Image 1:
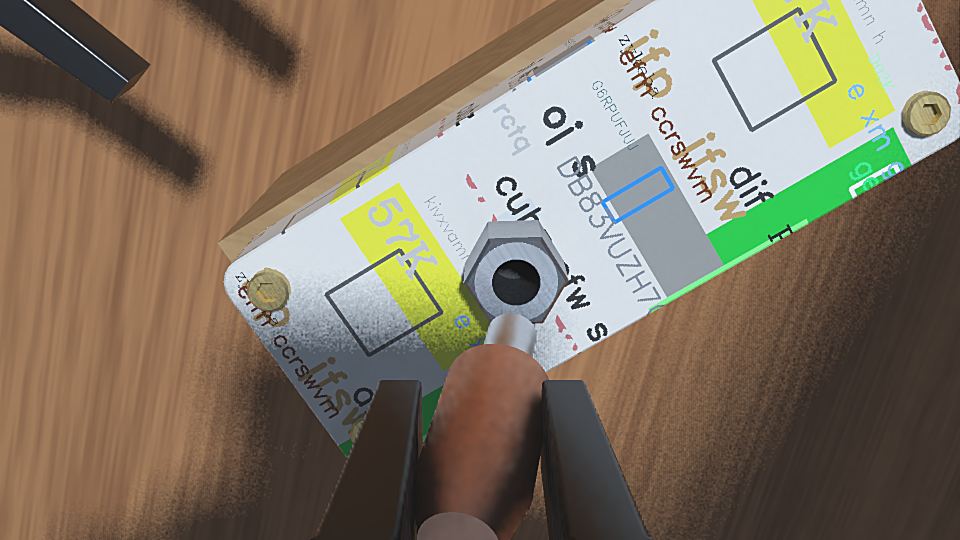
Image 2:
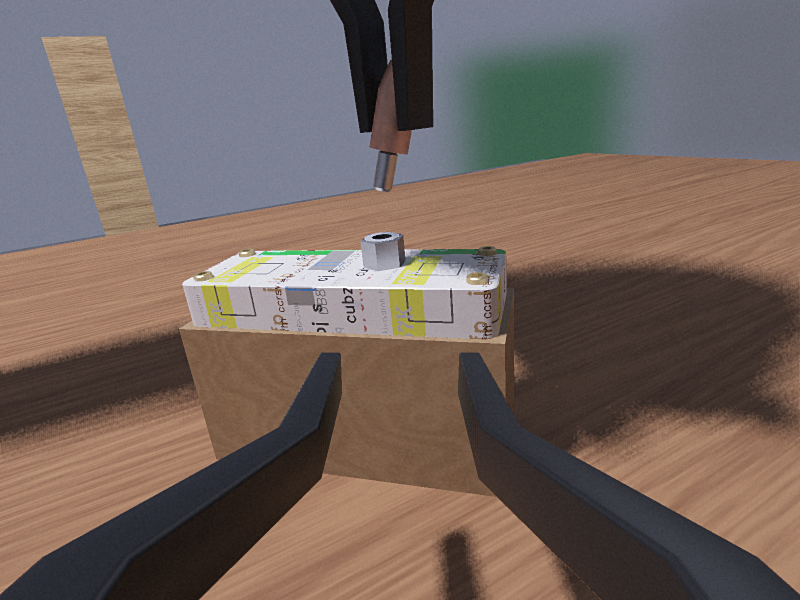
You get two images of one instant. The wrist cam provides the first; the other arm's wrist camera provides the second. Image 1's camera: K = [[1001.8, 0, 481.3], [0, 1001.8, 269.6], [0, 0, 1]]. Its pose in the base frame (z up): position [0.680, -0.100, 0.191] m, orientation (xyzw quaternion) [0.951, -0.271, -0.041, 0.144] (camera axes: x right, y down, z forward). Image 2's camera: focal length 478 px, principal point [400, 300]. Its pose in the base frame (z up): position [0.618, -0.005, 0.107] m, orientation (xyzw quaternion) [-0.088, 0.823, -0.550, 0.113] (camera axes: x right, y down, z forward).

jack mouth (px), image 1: [516, 282]
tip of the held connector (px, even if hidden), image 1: [513, 330]
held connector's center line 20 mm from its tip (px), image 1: [484, 443]
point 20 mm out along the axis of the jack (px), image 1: [522, 341]
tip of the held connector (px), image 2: [382, 190]
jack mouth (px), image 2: [381, 236]
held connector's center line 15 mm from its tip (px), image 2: [391, 135]
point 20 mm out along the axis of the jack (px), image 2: [374, 167]
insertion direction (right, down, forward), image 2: [0.09, 0.92, 0.37]
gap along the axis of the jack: 13.4 mm
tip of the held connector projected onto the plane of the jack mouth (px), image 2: [386, 236]
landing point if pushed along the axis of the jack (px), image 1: [510, 292]
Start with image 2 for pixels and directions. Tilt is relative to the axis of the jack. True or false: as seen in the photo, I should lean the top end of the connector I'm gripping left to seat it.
True
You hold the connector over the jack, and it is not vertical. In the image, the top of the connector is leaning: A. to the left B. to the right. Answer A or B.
B
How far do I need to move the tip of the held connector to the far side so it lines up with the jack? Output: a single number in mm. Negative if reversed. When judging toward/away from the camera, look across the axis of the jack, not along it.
-0.2
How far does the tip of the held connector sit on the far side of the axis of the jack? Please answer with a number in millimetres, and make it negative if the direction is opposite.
0.2
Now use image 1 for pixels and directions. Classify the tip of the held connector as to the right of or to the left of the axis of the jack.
left
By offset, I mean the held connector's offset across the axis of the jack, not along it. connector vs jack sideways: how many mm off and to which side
0.9 mm, left
